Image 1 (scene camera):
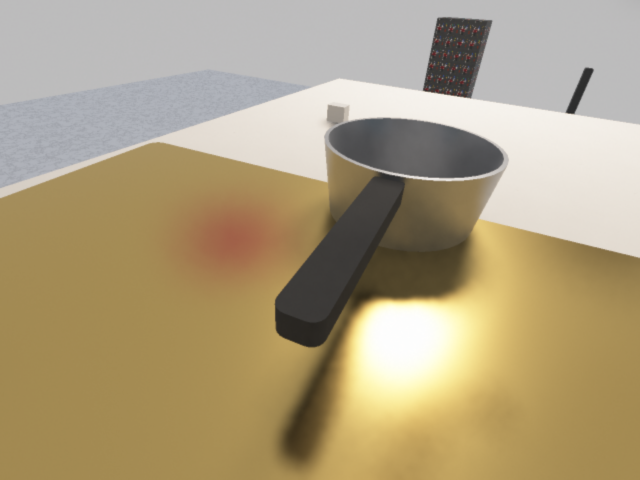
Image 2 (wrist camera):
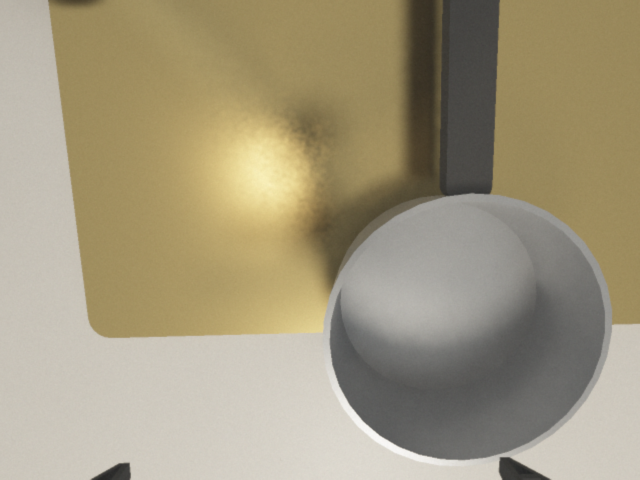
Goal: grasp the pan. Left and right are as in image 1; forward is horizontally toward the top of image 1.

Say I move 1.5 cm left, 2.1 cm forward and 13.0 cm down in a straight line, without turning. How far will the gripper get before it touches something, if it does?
All the way
